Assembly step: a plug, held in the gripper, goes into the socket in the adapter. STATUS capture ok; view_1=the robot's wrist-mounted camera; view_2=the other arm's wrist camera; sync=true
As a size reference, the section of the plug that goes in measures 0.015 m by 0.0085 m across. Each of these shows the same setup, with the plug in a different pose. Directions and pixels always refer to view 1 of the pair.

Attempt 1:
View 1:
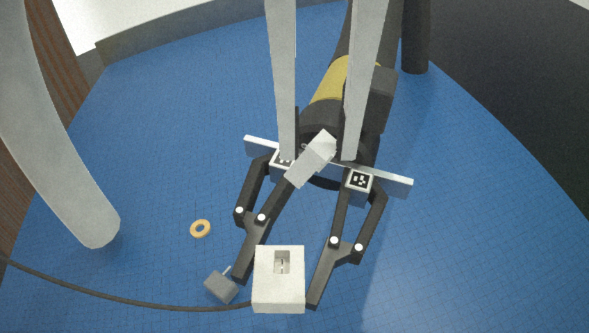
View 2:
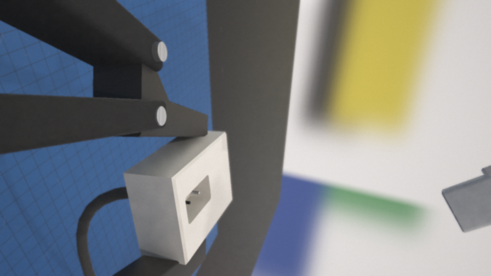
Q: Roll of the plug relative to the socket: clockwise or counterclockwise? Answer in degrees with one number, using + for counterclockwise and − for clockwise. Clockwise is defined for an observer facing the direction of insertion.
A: -29

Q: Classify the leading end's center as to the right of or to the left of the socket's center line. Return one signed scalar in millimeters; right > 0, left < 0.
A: 8.8
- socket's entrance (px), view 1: (281, 261)
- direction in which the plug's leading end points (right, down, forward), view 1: [-0.51, 0.60, 0.62]
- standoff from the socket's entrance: 64.5 mm

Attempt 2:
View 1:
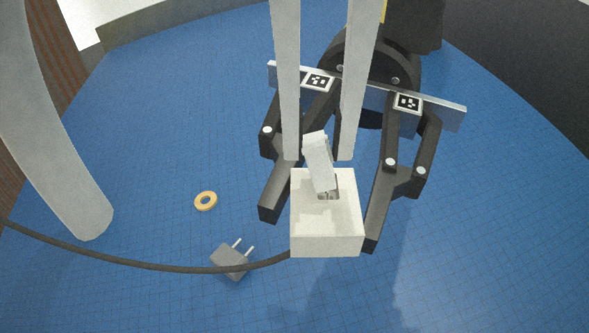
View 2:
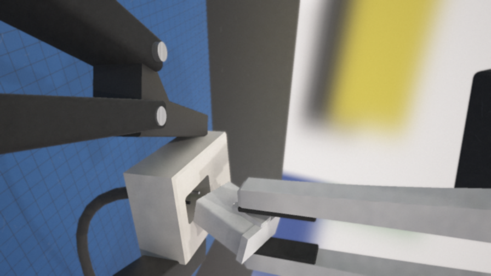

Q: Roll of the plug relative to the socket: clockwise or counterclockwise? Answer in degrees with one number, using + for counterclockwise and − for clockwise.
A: 0

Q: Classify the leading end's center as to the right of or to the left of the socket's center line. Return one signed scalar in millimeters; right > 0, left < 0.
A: -0.9
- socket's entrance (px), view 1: (327, 185)
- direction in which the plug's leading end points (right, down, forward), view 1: [0.28, 0.87, 0.41]
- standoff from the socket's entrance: 3.4 mm

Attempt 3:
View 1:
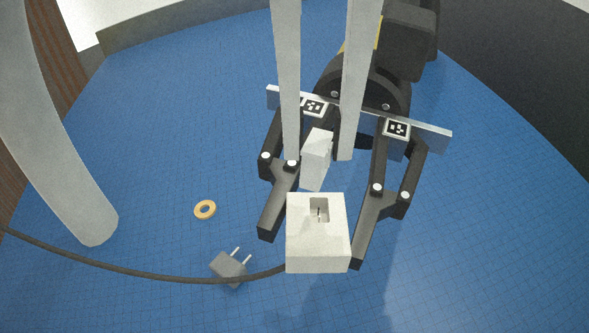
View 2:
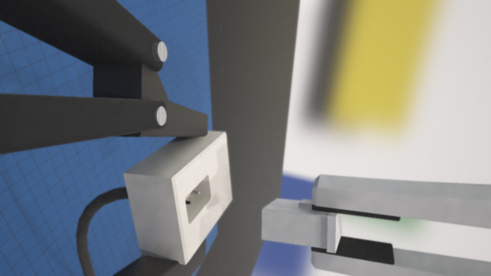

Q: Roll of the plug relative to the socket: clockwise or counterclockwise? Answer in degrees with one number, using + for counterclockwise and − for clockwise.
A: -19

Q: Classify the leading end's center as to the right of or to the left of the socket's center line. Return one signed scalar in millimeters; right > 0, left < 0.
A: -3.9
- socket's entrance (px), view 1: (319, 209)
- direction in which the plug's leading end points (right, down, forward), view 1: [-0.06, 0.75, 0.66]
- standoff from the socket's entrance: 21.6 mm

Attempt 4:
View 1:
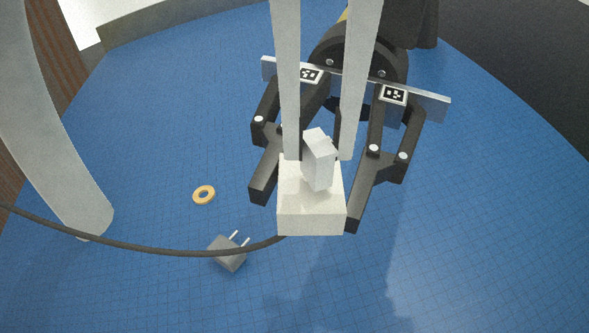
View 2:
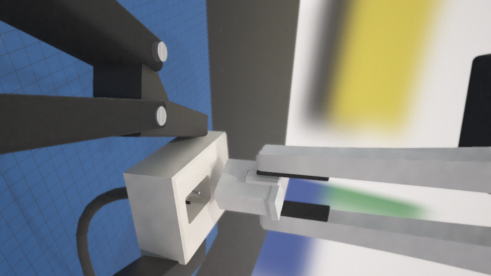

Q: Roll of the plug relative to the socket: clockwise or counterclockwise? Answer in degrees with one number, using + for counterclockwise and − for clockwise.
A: 22

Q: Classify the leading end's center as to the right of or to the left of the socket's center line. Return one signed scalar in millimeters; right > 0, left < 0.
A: 1.3
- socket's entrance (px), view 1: (313, 168)
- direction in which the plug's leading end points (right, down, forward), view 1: [0.00, 0.72, 0.69]
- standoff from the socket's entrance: 4.1 mm

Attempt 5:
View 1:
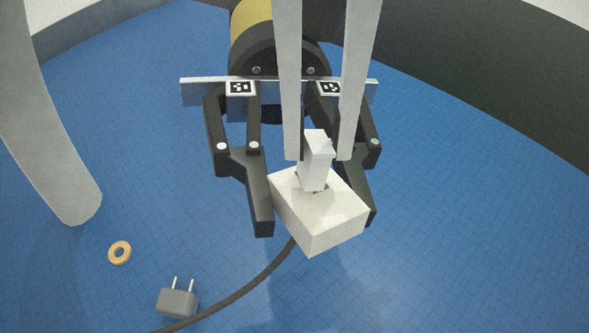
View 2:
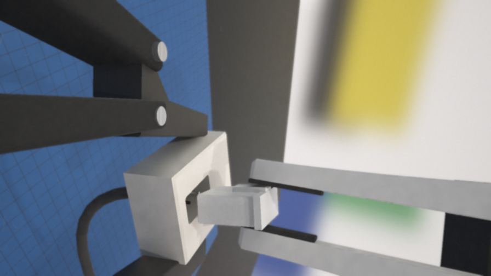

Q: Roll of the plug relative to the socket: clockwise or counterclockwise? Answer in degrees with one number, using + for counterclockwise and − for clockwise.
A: -18

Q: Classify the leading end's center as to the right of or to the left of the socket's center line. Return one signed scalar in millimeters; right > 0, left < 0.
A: -1.0
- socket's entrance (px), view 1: (311, 179)
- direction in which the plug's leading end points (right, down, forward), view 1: [-0.15, 0.77, 0.62]
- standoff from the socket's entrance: 2.4 mm
